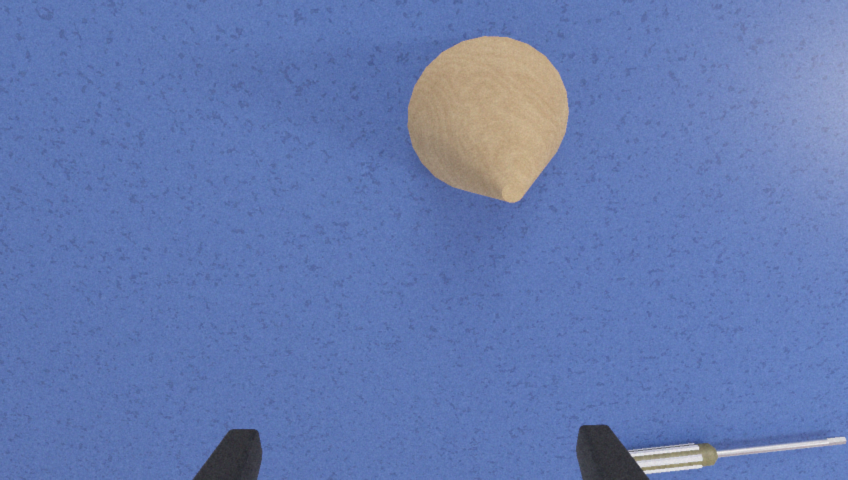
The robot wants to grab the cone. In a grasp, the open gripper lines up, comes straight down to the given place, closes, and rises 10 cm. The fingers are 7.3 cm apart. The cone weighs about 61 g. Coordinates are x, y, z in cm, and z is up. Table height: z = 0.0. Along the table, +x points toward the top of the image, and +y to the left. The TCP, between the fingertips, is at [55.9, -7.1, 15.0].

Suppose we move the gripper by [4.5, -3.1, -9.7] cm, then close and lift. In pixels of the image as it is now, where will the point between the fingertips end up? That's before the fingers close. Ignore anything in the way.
[509, 120]

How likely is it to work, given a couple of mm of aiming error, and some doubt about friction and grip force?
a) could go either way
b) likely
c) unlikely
c

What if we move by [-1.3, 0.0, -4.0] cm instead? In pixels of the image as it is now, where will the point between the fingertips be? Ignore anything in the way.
[418, 367]
